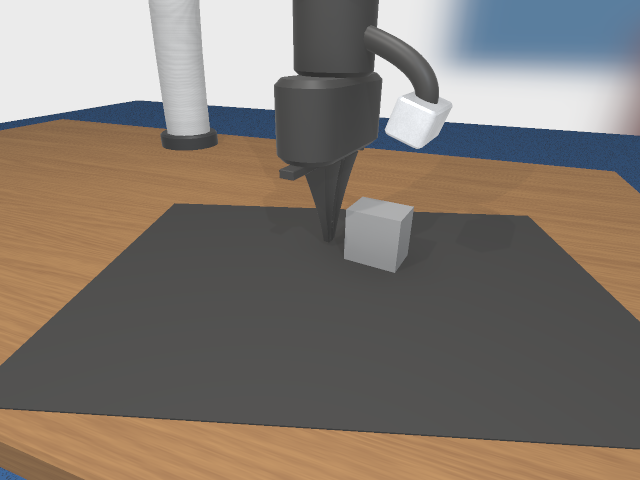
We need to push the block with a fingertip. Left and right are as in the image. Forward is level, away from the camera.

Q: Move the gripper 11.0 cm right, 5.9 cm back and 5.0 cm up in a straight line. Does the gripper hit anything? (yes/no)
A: yes
